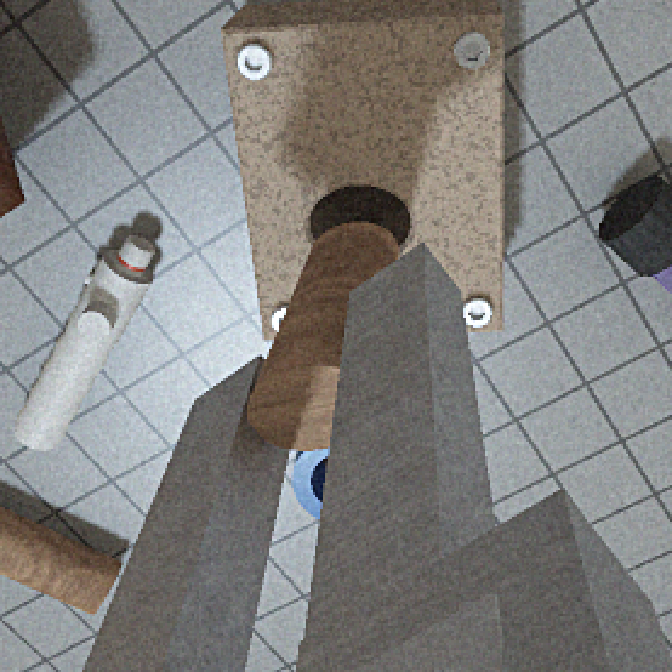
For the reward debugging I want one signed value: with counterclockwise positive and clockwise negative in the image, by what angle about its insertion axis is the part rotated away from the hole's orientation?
12°
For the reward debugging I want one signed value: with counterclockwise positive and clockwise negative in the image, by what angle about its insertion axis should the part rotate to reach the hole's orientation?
-12°
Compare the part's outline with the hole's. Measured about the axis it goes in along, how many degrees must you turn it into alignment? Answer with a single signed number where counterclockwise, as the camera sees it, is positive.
-12 degrees
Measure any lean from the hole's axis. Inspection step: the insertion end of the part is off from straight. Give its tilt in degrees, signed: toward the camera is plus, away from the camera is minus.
-2°
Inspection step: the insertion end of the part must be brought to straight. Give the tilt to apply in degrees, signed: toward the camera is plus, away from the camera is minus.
2°
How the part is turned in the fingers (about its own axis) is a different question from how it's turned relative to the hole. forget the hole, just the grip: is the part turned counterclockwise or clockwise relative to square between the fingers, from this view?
clockwise
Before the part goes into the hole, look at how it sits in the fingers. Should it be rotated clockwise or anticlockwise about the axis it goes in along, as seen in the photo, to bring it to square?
It should be rotated anticlockwise.
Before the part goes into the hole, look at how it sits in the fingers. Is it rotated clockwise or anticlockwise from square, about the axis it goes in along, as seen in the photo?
It's rotated clockwise from square.
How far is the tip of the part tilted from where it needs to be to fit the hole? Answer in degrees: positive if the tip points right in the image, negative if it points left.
+3°
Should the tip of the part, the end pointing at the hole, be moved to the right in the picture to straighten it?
No
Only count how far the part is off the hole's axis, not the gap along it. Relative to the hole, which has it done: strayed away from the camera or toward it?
away
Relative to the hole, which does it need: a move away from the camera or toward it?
toward
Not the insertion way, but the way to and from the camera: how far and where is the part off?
4 mm too far from the camera
